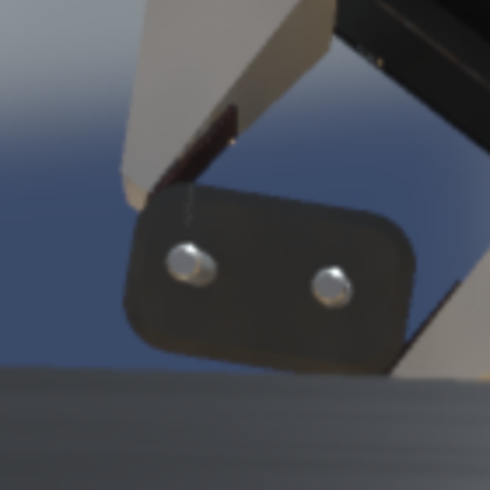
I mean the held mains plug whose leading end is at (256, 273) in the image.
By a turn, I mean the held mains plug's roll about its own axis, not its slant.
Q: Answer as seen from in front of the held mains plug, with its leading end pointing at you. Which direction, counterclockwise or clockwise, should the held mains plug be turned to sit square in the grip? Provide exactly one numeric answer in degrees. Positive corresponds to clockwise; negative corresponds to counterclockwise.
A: 29.2
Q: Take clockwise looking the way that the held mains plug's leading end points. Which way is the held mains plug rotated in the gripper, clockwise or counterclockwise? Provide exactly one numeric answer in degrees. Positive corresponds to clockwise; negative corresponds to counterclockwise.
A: 29.2
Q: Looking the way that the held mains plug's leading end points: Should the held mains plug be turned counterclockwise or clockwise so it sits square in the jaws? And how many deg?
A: 29.2° counterclockwise
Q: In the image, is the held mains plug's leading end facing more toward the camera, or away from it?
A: toward
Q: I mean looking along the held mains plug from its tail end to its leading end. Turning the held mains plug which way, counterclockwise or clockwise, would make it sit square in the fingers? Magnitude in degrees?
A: 29.2° counterclockwise
